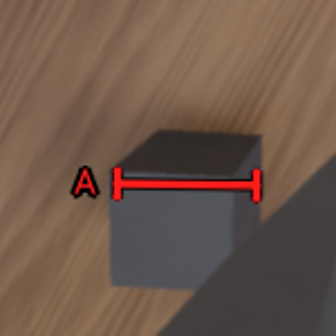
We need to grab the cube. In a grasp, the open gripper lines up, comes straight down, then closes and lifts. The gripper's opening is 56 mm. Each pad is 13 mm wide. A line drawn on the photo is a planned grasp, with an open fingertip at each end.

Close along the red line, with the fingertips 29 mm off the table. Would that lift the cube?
Yes
